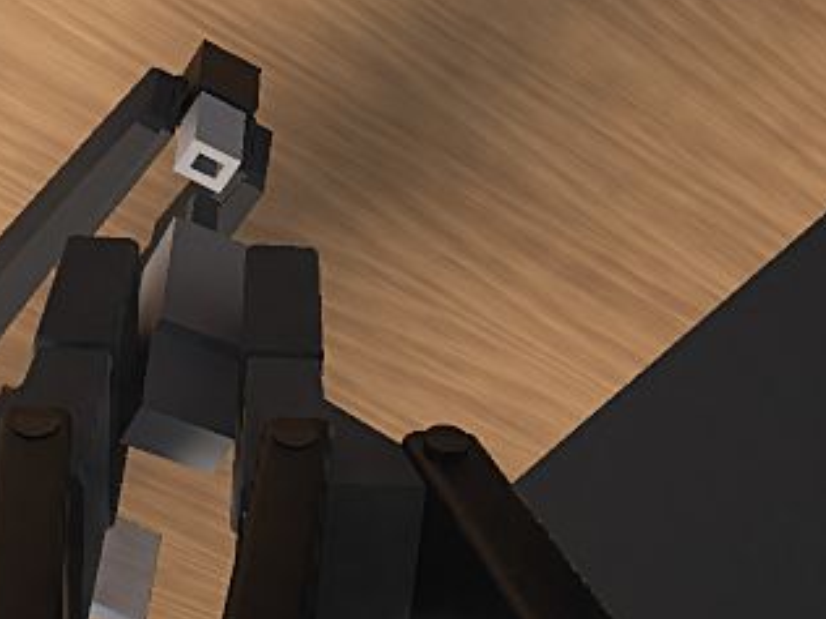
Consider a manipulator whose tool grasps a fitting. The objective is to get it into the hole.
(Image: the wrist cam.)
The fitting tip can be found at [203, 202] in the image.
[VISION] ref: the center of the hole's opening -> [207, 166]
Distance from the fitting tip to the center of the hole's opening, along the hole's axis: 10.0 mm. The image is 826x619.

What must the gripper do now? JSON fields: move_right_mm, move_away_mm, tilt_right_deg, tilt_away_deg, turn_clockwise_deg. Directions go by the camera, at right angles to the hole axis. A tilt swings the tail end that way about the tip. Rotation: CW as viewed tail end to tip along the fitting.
{"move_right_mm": -0.2, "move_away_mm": 0.2, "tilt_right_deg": -1, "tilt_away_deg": 0, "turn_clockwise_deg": 3}

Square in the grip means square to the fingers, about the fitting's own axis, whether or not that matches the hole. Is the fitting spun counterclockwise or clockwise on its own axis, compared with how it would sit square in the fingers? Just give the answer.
Clockwise
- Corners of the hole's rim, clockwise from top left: [199, 152], [224, 165], [215, 179], [189, 167]
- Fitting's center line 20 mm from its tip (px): [194, 286]
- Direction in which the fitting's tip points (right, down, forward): [-0.03, -0.49, 0.87]
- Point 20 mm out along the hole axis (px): [197, 242]
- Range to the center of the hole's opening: 20.8 cm
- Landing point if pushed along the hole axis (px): [208, 165]
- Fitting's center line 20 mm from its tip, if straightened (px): [192, 285]
